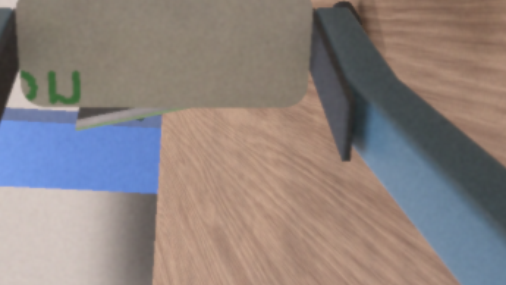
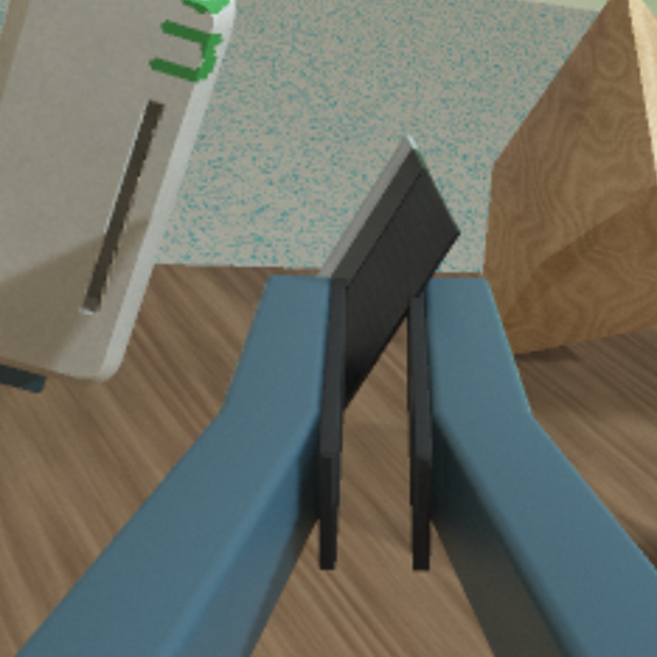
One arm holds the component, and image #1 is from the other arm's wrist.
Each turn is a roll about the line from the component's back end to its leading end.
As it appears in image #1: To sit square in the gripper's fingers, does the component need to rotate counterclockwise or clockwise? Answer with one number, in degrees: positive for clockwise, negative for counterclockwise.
31
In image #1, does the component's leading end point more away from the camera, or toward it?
toward
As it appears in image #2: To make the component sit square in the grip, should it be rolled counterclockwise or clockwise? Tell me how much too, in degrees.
counterclockwise, 31°
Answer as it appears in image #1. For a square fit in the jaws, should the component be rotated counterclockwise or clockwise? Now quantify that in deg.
clockwise, 31°
